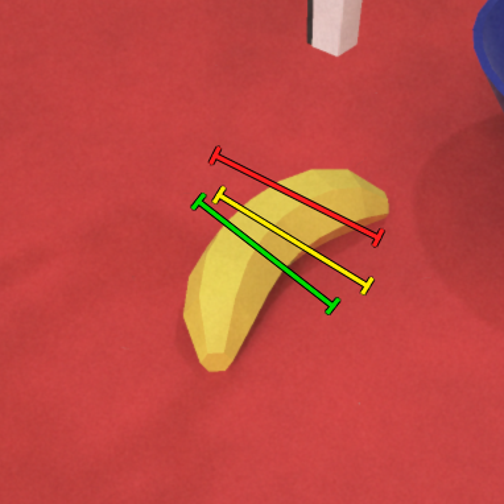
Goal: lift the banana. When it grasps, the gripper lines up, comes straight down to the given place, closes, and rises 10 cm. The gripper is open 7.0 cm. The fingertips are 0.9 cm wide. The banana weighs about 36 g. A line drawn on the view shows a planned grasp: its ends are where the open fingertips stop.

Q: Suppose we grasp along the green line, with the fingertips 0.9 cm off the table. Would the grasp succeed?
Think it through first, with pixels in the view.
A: Open fingertips: [198, 201] and [332, 306]
Way in: clear.
The fingers overlap it by 1.5 cm from their tips.
Width at the pads: 3.0 cm
Once gripped, the pads press on it head-on.
Weight: about 36 g
Center of mass: [275, 242], 0.6 cm horizontally from the middle of where it's gripped
The pads can hold that.
Answer: Yes
